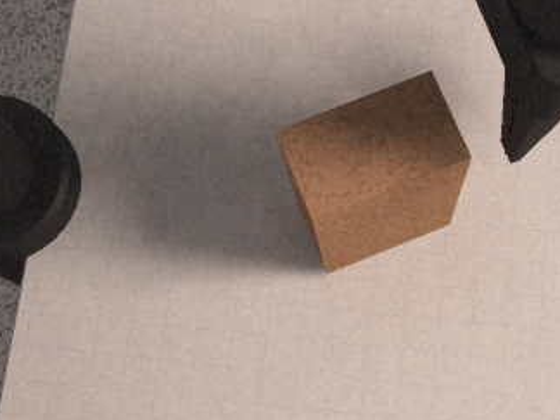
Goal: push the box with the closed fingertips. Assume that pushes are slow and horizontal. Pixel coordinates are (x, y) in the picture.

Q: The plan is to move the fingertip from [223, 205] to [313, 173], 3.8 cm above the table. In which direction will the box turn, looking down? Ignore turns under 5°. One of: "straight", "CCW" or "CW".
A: CW
